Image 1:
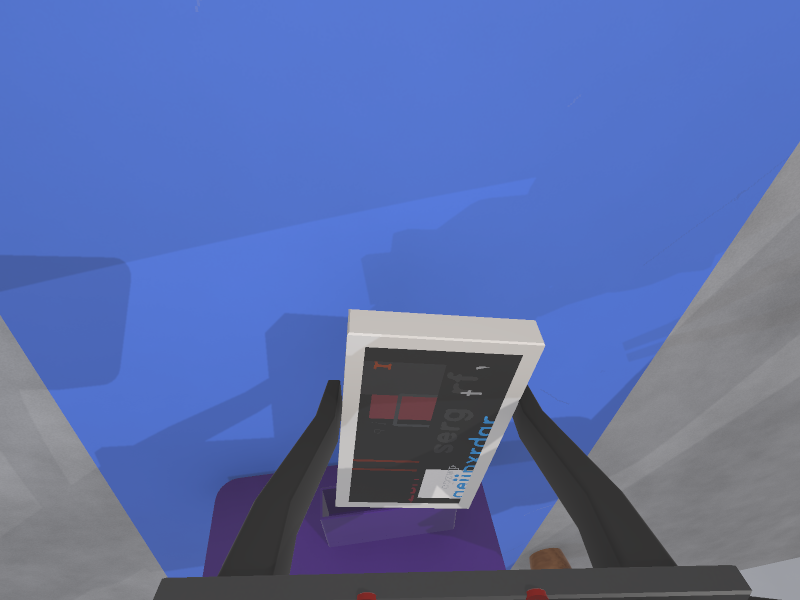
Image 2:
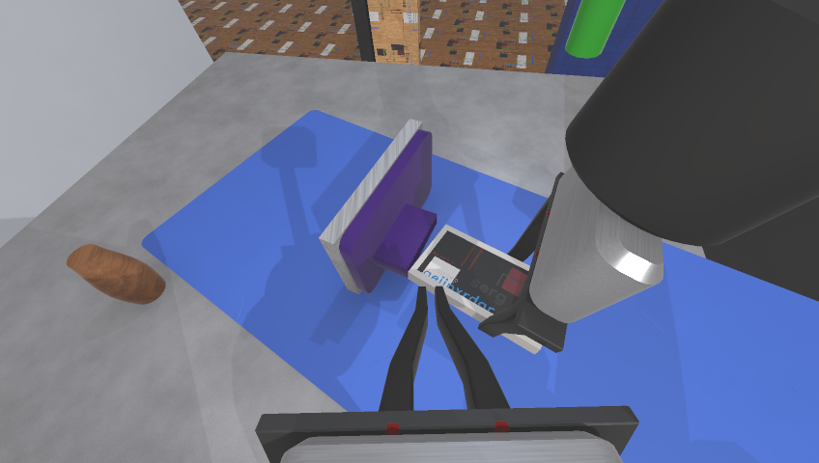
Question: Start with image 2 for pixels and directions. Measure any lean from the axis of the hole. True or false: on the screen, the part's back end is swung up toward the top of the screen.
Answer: False
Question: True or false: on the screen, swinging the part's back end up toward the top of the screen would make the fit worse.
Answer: False
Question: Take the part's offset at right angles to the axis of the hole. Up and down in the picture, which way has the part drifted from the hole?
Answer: Down
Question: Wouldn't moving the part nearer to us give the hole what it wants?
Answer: No
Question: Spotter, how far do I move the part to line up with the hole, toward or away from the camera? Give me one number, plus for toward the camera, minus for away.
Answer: -7.2 mm
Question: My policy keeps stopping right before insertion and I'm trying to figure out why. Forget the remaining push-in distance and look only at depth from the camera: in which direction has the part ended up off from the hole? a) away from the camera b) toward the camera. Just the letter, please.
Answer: b
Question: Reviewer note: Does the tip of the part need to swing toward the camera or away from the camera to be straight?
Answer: The tip needs to swing 4° toward the camera.
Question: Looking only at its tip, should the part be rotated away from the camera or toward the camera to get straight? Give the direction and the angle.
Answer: Toward the camera, 4°
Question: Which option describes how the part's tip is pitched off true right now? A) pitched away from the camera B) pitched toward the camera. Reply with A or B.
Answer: A
